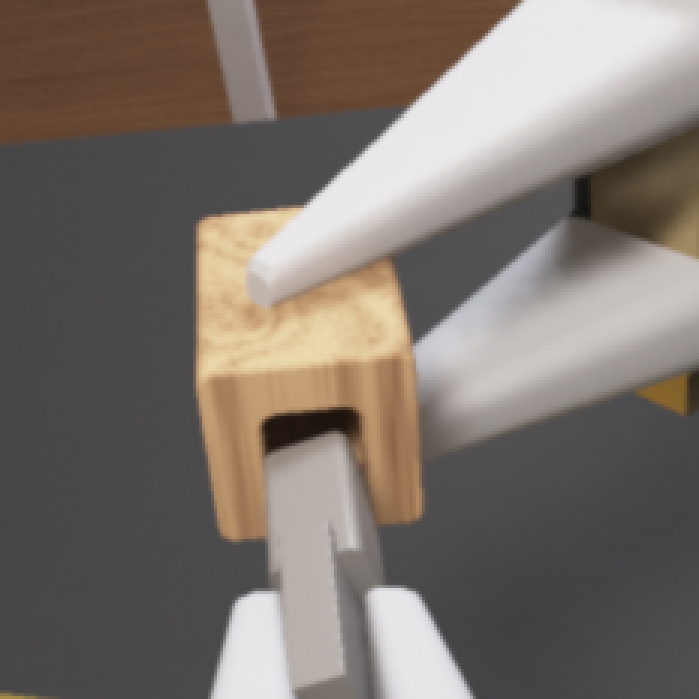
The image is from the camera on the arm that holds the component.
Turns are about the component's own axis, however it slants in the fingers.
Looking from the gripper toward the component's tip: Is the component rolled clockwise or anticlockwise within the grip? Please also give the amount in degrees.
anticlockwise, 21 degrees
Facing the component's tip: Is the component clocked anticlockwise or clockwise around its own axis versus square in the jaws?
clockwise
